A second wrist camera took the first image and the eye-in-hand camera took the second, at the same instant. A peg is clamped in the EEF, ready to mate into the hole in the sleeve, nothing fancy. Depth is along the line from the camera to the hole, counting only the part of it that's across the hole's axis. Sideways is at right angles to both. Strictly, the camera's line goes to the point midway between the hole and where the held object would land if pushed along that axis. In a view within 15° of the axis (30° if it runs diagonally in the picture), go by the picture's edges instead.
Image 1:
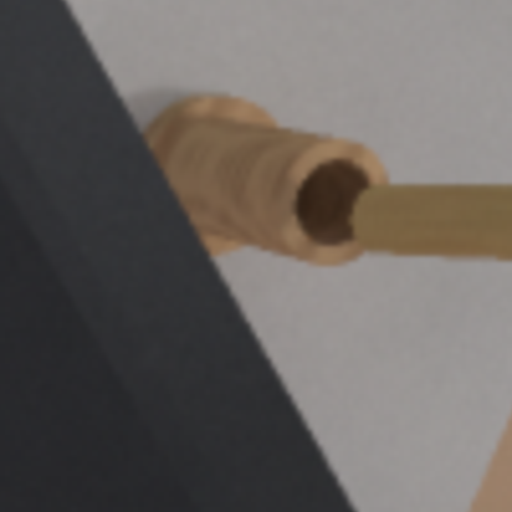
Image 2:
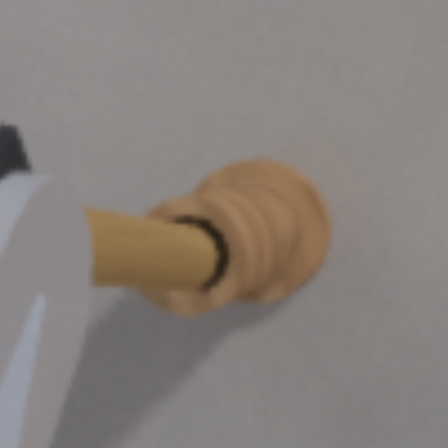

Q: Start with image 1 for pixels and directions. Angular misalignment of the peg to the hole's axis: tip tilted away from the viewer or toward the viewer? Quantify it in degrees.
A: toward, 5°
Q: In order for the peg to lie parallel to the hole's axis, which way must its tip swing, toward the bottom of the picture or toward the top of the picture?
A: up
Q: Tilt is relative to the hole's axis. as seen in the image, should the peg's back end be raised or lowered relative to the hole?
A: it should be lowered.
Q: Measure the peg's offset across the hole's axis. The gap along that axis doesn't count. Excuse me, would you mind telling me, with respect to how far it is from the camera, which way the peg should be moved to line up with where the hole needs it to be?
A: Nearer the camera
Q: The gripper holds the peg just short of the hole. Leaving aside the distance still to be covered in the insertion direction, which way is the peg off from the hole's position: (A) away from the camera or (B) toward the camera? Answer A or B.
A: A
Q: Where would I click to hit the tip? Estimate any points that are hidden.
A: (380, 218)
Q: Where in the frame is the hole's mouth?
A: (335, 202)
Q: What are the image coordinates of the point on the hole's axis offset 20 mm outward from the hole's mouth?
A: (462, 232)
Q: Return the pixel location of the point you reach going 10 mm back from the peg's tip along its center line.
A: (456, 220)
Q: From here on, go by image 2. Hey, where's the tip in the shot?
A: (183, 258)
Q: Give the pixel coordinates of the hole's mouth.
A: (187, 256)
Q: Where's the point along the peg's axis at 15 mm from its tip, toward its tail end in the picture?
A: (125, 251)
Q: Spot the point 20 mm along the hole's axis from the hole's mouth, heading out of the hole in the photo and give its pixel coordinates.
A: (110, 285)
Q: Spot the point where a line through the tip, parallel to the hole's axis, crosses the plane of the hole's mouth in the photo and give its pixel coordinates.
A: (202, 251)
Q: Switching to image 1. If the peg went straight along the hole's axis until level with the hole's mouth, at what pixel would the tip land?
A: (348, 211)
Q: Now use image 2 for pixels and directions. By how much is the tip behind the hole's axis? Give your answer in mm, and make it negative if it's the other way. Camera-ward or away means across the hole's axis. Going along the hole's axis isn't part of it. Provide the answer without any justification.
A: -1.5
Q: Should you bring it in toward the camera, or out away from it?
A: Out away from it
